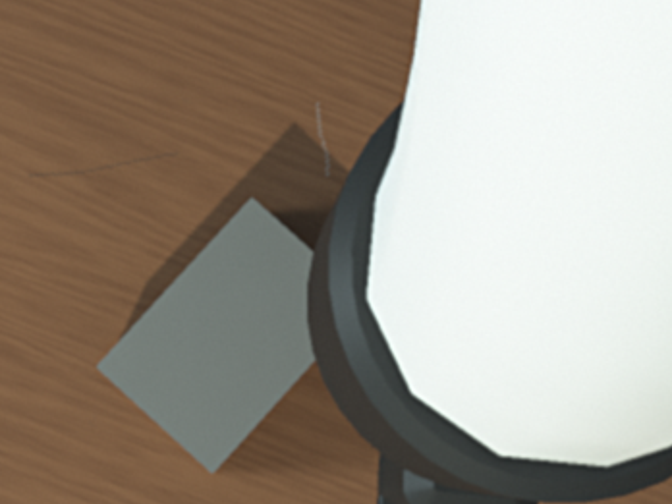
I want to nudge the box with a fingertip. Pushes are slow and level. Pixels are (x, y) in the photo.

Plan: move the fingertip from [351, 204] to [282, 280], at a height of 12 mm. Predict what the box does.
It slides along with almost no turn.
